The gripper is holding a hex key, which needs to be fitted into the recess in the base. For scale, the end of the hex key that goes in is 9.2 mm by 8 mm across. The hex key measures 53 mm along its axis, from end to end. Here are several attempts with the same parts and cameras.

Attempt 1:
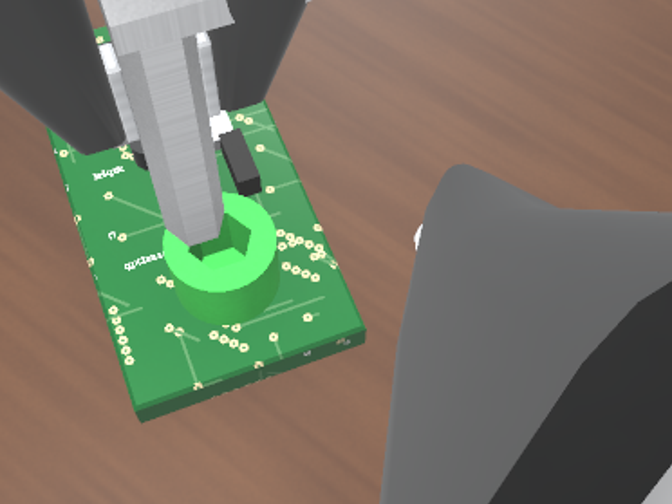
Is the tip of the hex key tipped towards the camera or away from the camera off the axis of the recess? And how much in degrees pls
away, 2°

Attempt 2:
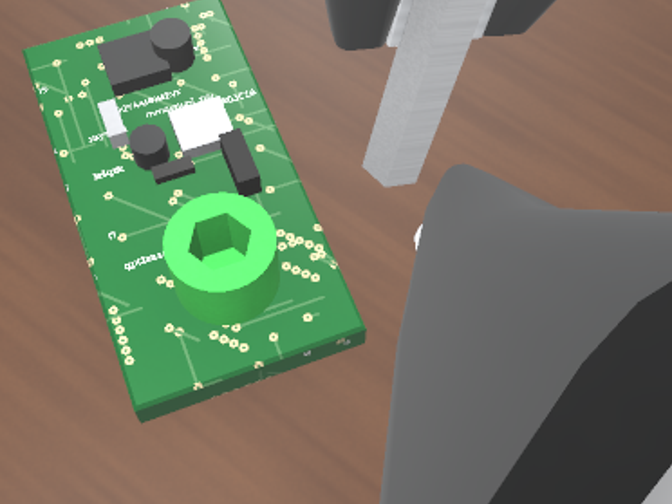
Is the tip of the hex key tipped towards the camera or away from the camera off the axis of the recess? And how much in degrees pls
towards, 2°
